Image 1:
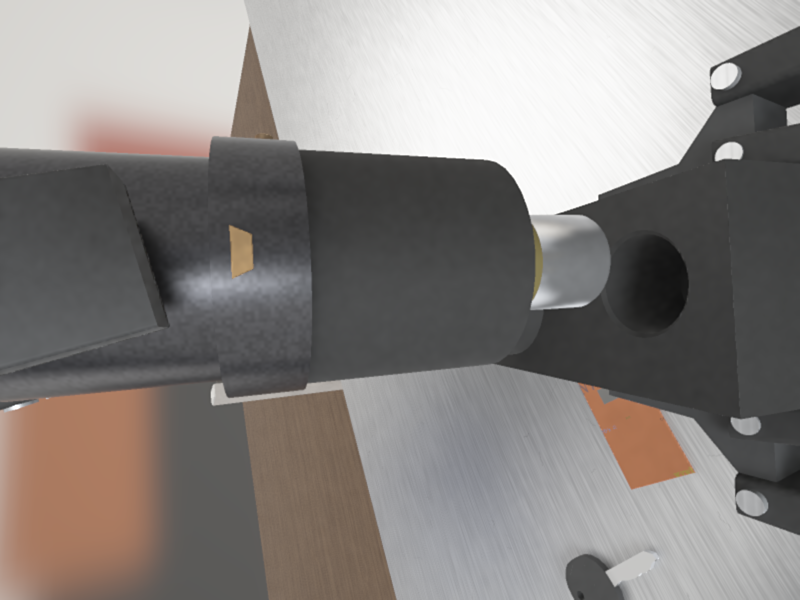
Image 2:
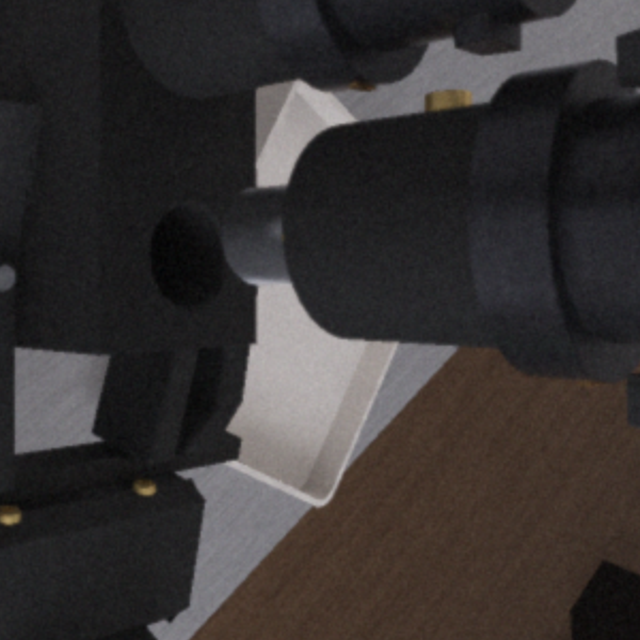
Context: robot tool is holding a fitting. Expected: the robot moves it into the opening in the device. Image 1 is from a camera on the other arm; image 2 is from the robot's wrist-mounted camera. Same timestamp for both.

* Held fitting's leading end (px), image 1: (577, 261)
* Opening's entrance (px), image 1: (639, 284)
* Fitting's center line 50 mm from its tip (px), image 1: (301, 268)
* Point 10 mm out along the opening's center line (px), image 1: (595, 286)
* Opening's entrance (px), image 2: (190, 255)
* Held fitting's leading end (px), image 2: (253, 236)
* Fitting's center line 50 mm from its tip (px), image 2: (530, 224)
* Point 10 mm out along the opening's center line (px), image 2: (231, 254)
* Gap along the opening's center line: 10.8 mm
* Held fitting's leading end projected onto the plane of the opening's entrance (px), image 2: (209, 237)
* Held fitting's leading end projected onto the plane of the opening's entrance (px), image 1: (624, 260)

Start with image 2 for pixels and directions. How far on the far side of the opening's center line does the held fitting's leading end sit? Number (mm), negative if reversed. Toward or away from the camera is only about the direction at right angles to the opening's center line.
4.9

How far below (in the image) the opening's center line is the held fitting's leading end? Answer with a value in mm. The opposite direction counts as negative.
-3.1

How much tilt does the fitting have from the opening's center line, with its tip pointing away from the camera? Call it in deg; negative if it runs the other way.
0.3

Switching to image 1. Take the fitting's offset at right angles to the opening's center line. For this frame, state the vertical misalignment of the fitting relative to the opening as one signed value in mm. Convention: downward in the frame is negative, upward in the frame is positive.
+4.6 mm
